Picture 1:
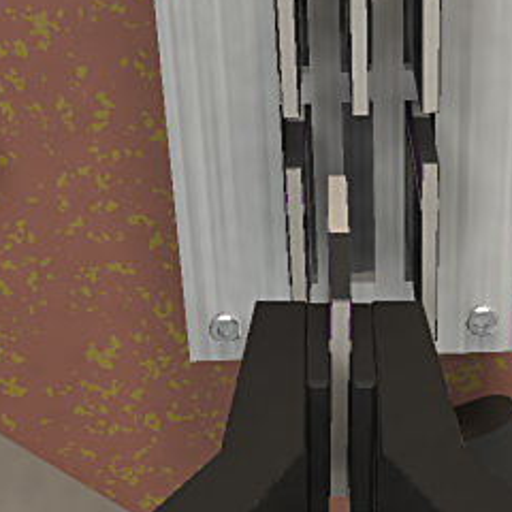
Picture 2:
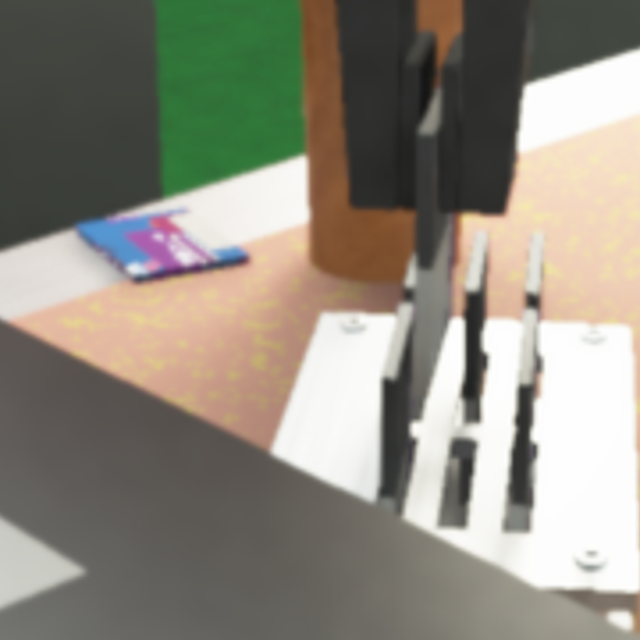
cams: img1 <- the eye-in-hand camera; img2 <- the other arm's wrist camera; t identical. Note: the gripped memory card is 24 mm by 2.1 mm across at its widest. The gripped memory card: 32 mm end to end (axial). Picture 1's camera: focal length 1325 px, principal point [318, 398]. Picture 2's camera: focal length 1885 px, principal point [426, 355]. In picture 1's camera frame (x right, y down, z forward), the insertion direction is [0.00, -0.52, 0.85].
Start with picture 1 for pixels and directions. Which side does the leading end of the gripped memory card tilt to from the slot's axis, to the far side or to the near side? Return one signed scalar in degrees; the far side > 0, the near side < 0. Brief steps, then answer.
If it were straight, the gripped memory card would be seen about 26° from end-on
It's seen about 26° from end-on
Its tail end leans 26 - 26 = 0°
Final answer: 0
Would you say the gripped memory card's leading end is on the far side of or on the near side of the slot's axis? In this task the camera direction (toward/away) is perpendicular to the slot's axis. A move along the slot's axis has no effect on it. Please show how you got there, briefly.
Picture 1: leading end at [336, 267], slot at [359, 195]
Picture 2: leading end at [433, 358], slot at [458, 481]
Let g be the gap along the axis, d the offset away from picture 1's camera, and s the offset to the right in picture 1
s ≈ -3.4 mm
In picture 1 it looks 8.5 mm out along the axis: 0.39 g + 0.92 d + 0.02 s = 8.5
In picture 2 it looks 15.0 mm out along the axis: 0.89 g - 0.45 d - 0.02 s = 15.0
Solving: g = 17.7 mm, d = 1.8 mm
Final answer: Far side
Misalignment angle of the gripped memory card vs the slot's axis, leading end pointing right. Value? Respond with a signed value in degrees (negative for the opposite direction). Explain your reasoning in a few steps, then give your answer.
Leading end at [336, 267]
30 mm back along its center line: [339, 393]
If it were straight, that would be at [339, 393]
The difference has a component of 0.0 px right
At about 9.6 px/mm, that's 0.0 / 9.6 = 0.0 mm
Its tail end leans asin(0.0 / 30) = 0° that way
Final answer: 0
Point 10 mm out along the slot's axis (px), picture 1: [361, 226]
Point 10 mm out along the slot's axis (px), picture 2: [460, 410]
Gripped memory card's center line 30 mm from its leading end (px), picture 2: [438, 121]
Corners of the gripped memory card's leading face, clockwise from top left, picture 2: [436, 321], [452, 322], [430, 398], [412, 397]
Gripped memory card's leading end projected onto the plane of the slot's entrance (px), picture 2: [430, 486]
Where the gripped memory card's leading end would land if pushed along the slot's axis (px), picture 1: [334, 209]
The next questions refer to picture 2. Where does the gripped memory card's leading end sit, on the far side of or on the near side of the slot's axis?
Near side
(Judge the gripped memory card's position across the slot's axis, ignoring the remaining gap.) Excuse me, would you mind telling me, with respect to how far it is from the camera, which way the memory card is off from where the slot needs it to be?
Too near the camera
